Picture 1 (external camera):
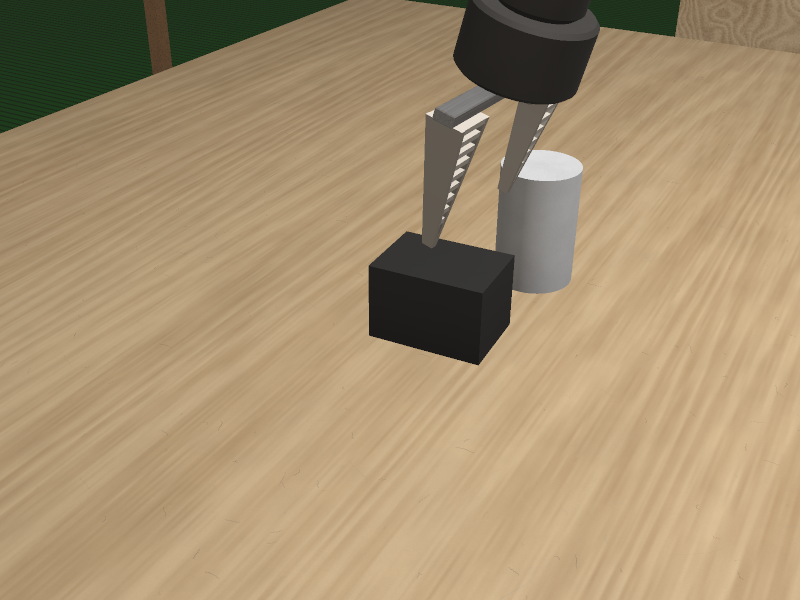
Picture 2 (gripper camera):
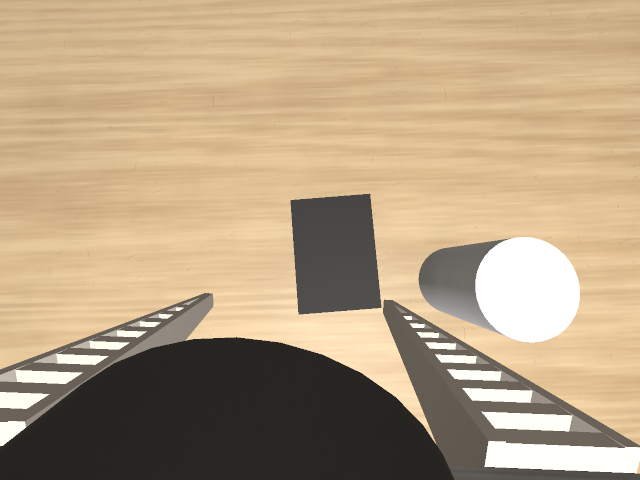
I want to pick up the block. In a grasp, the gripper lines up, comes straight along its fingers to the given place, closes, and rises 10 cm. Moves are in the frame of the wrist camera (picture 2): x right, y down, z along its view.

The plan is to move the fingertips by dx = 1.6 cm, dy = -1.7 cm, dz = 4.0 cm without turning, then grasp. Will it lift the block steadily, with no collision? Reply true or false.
false
